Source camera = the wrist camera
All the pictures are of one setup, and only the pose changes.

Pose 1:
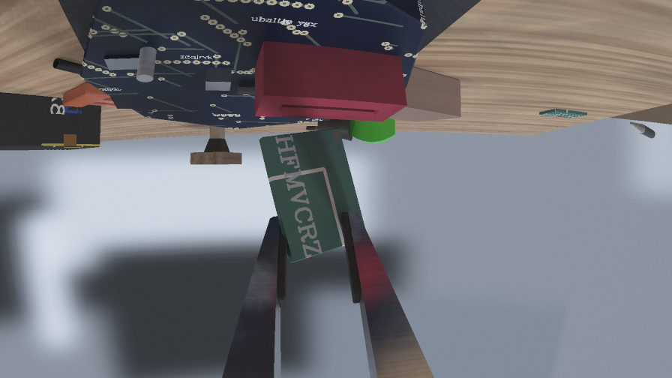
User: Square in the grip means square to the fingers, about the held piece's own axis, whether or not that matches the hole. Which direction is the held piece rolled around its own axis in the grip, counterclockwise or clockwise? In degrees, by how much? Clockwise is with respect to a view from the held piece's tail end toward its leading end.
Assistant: Clockwise, 30°

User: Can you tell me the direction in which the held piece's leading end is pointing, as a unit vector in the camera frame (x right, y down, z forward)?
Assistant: [-0.25, -0.97, 0.05]

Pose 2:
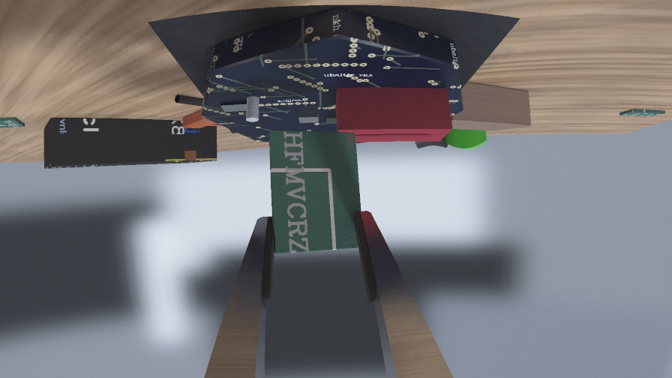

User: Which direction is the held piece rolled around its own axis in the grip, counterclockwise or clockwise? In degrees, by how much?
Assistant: Clockwise, 17°

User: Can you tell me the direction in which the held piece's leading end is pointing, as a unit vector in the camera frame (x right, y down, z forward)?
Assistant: [-0.07, -0.99, 0.13]

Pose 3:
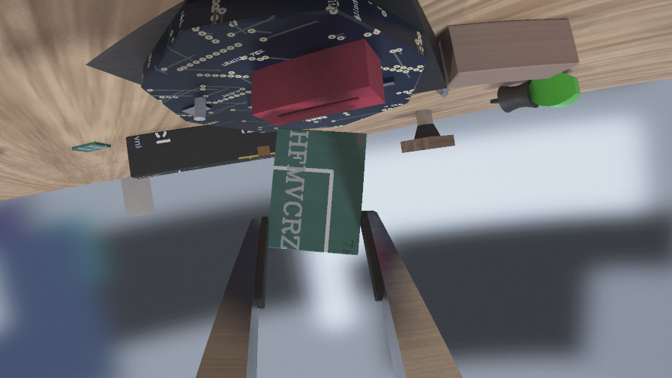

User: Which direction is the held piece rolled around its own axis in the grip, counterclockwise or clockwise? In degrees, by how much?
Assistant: Counterclockwise, 7°

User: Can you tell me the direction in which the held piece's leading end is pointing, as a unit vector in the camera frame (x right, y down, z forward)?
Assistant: [0.08, -0.99, 0.07]

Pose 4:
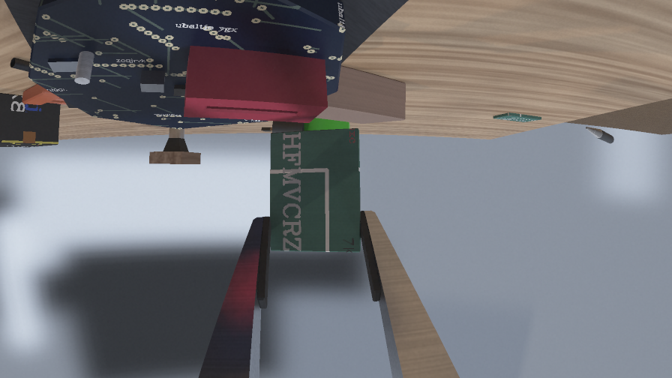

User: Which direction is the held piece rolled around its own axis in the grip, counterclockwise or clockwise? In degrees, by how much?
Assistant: Counterclockwise, 14°

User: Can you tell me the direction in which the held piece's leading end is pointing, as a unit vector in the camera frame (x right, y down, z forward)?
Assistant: [-0.01, -1.00, 0.06]
